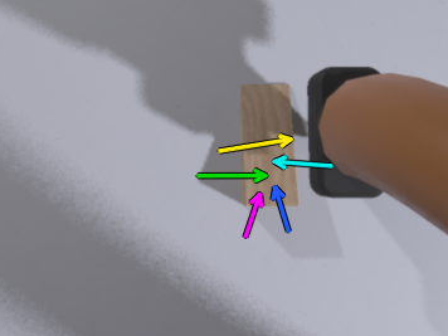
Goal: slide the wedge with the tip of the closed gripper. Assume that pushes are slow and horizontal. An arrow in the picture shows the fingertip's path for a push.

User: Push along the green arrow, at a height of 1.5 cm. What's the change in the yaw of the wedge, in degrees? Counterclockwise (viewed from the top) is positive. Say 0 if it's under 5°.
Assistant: 14
